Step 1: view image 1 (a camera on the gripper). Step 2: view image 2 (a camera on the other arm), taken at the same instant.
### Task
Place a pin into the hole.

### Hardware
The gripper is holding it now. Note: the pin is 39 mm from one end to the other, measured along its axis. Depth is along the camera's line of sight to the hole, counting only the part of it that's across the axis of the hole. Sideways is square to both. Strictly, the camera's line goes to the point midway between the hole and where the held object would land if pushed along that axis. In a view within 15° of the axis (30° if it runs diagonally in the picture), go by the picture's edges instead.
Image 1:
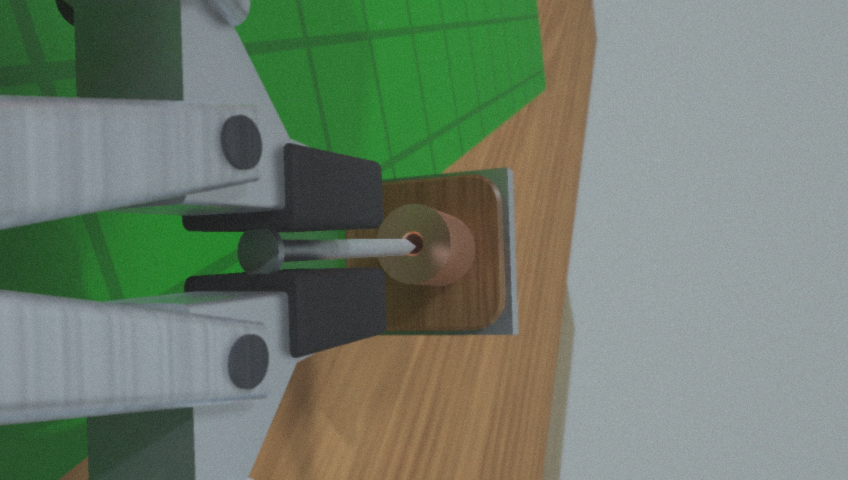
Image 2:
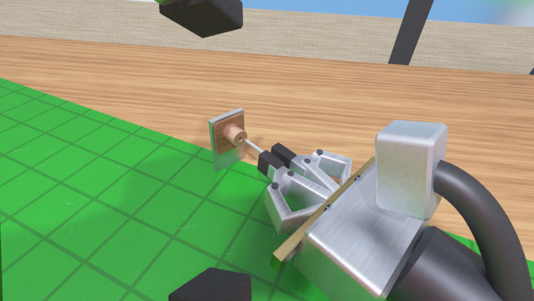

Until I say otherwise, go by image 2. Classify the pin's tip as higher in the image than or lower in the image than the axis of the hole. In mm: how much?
higher, 2.0 mm

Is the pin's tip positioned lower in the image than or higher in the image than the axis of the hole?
higher

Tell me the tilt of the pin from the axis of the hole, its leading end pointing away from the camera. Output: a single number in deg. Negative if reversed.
-7

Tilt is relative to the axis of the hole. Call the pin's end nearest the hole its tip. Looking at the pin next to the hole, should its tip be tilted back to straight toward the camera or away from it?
Its tip should be tilted back away from the camera.

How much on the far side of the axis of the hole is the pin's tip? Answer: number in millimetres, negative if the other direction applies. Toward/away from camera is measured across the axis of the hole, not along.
-1.0

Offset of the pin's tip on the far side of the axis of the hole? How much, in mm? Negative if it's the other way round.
-1.0
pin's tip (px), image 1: (414, 246)
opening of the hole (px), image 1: (412, 243)
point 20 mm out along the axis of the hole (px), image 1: (359, 231)
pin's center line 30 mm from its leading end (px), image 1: (305, 250)
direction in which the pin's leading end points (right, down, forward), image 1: [0.42, -0.01, 0.91]
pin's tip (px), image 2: (244, 139)
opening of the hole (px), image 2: (240, 139)
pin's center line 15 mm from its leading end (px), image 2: (258, 149)
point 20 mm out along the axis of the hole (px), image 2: (256, 151)
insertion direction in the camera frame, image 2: [-0.66, -0.50, 0.57]
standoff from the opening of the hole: 4.1 mm
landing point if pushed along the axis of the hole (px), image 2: (241, 136)
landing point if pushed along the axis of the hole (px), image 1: (423, 248)
